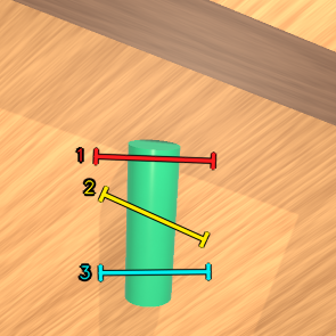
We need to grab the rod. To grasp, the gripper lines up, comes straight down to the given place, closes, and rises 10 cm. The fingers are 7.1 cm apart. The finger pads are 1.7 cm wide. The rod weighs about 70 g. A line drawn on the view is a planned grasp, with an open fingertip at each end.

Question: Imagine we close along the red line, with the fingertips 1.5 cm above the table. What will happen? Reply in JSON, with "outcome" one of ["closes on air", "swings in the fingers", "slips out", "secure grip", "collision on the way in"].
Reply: {"outcome": "secure grip"}
